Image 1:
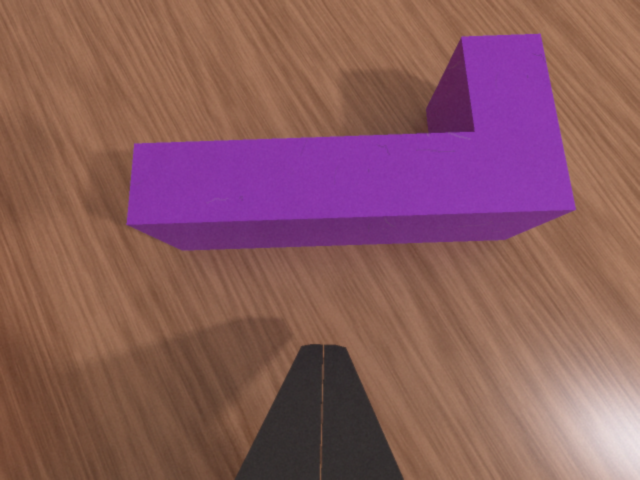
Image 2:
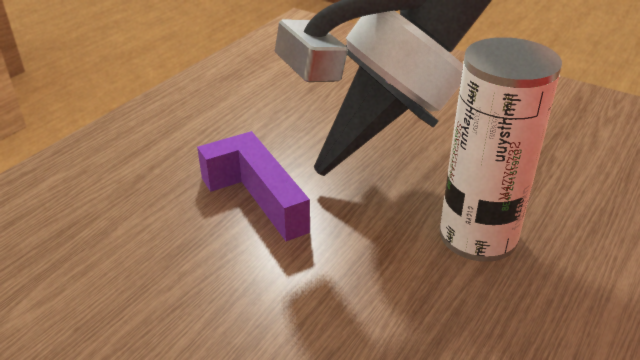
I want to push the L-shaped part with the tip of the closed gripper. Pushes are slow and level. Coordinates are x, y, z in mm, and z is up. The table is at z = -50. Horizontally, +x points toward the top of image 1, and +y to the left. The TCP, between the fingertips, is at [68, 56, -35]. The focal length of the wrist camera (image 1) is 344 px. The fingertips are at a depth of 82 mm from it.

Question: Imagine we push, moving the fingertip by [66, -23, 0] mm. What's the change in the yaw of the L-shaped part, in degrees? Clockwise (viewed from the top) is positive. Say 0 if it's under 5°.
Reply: 0
